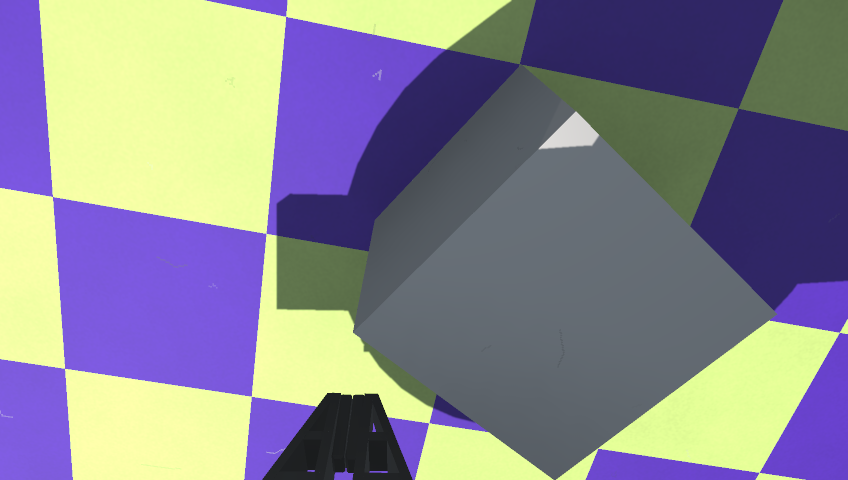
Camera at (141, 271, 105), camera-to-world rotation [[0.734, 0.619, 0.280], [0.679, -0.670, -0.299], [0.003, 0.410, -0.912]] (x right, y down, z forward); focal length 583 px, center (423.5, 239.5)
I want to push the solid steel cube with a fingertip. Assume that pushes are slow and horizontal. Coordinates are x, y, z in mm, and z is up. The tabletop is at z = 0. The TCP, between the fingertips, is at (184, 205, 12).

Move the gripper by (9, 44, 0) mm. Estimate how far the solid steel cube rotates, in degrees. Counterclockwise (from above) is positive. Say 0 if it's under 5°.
41

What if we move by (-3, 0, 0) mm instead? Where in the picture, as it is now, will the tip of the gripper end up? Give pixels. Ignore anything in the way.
(343, 394)

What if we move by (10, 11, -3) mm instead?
(427, 385)
